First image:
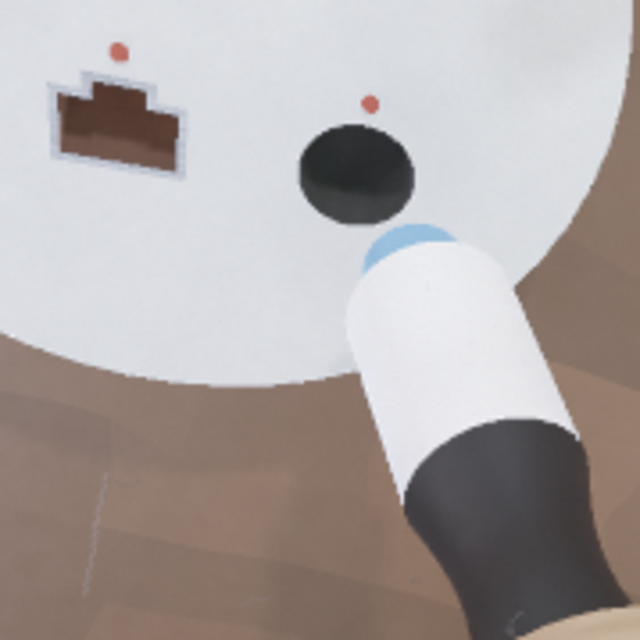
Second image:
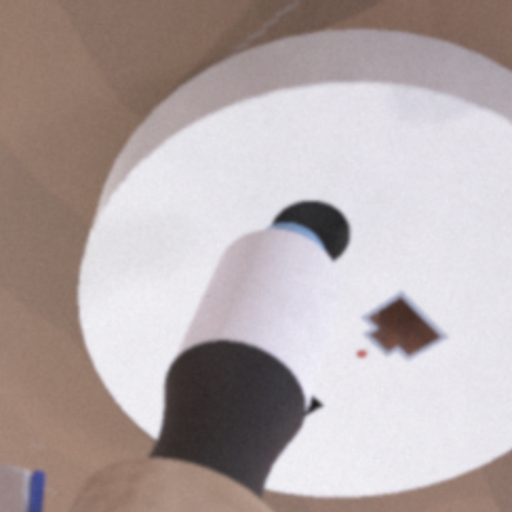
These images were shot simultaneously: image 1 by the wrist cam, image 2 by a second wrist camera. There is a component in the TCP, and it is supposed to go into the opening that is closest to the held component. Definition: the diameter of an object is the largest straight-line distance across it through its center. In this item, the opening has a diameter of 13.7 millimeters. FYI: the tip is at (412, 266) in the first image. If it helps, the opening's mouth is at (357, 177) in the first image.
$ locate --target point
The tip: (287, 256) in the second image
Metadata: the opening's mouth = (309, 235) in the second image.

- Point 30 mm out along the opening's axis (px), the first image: (371, 352)
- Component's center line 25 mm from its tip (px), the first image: (470, 416)
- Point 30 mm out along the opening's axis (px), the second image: (300, 358)
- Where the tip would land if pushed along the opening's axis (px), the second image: (292, 207)
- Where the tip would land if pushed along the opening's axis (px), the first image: (404, 196)
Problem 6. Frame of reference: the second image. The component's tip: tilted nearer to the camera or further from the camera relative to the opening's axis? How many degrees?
5.0 deg further
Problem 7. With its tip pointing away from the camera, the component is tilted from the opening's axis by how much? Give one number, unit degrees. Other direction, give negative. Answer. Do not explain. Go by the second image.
5.0
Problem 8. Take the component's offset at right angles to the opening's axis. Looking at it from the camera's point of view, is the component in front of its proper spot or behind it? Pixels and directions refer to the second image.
front
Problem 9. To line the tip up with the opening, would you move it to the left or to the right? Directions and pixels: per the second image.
Right
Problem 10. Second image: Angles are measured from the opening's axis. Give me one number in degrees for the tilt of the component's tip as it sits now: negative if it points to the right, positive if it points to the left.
-8.4°
